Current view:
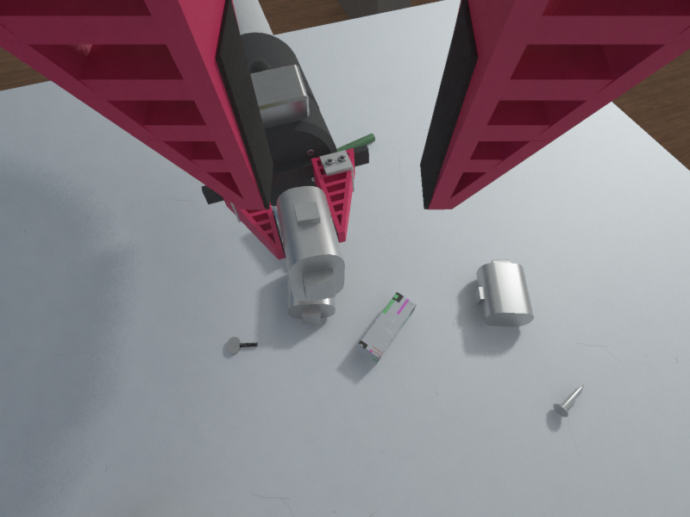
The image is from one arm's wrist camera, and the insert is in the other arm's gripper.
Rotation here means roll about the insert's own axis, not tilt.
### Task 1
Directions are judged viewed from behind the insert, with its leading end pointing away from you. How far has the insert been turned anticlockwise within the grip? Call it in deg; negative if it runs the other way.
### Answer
5.4
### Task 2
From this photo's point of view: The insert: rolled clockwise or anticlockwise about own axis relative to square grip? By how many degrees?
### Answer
5.4° clockwise
